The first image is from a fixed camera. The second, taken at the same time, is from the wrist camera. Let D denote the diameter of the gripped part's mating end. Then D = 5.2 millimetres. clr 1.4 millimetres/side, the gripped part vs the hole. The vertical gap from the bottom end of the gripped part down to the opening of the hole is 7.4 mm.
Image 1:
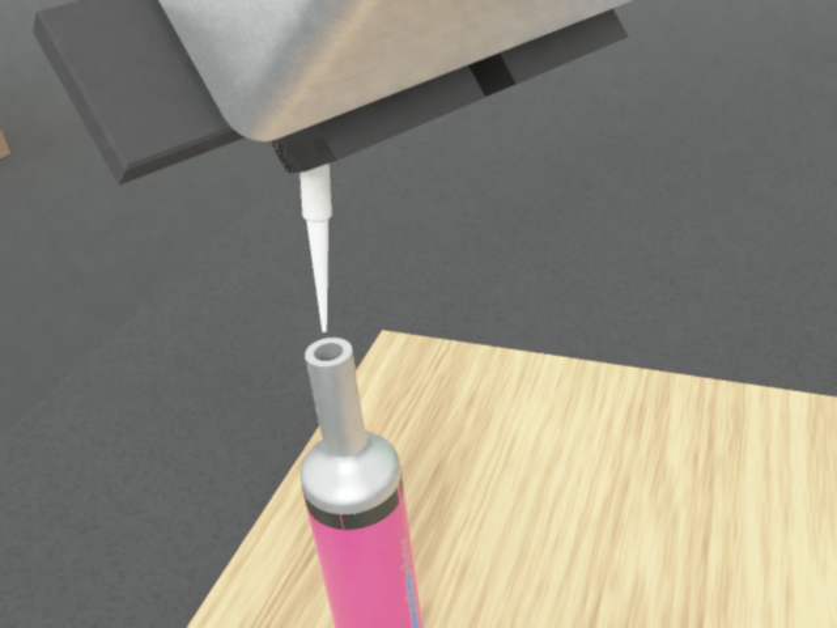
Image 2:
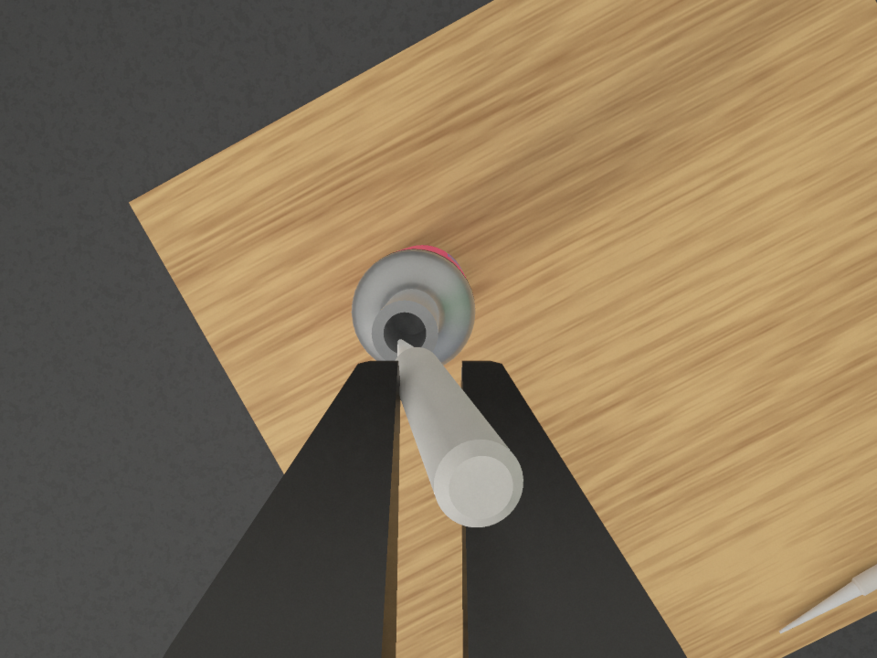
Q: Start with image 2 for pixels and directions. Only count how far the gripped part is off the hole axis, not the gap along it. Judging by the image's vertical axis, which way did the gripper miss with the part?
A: Down
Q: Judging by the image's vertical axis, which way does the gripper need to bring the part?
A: Up
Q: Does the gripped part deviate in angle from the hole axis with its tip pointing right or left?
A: left
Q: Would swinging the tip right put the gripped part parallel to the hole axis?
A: yes
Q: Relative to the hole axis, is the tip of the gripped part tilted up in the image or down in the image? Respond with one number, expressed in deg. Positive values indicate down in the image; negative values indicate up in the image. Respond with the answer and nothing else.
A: 0
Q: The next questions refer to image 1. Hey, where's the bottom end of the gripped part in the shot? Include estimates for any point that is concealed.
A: [324, 330]
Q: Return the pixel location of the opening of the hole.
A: [328, 351]
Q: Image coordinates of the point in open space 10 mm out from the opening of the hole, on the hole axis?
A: [322, 321]
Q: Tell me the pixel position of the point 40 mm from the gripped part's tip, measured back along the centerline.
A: [315, 185]
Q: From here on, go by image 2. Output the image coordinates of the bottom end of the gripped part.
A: [400, 342]
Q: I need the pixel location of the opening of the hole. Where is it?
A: [404, 333]
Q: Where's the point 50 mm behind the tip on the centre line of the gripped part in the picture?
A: [430, 395]
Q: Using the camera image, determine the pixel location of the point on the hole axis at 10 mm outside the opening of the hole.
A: [402, 340]
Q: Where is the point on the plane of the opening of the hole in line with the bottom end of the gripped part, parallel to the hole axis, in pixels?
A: [402, 337]
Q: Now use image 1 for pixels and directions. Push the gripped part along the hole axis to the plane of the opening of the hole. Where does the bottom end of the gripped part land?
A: [328, 353]
